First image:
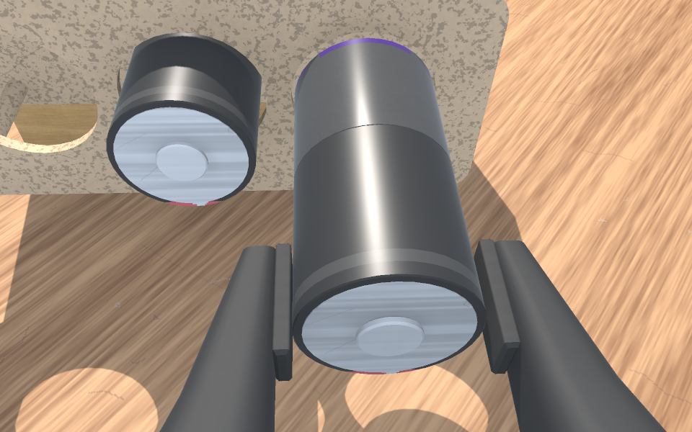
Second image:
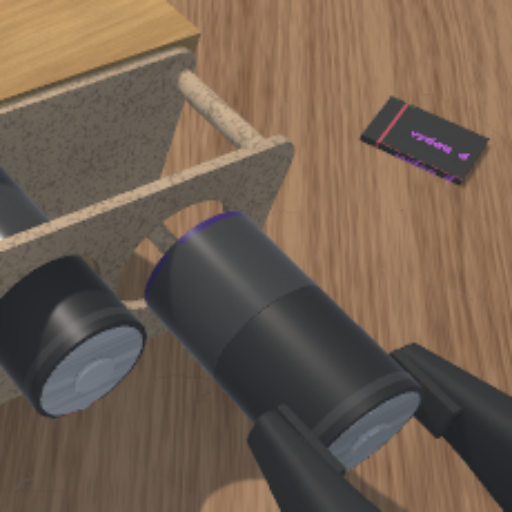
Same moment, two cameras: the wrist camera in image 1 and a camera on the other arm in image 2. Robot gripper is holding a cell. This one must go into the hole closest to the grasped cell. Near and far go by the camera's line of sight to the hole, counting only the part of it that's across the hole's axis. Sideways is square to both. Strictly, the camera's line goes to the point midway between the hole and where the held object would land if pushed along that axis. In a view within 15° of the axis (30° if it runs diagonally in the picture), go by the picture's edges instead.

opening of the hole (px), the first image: [363, 95]
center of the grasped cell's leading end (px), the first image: [364, 97]
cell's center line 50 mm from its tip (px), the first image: [389, 332]
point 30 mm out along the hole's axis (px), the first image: [375, 207]
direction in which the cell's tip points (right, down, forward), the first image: [-0.05, -0.76, 0.65]
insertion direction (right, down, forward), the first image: [-0.05, -0.76, 0.65]
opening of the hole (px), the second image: [173, 256]
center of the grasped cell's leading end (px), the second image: [196, 261]
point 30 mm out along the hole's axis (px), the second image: [266, 354]
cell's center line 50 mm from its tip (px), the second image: [366, 438]
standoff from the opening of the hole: 0.63 cm
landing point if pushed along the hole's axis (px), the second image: [177, 241]
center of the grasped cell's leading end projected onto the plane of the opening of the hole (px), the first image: [361, 76]
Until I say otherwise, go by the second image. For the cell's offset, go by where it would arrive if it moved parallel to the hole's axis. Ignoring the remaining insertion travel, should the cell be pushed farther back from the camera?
Yes.
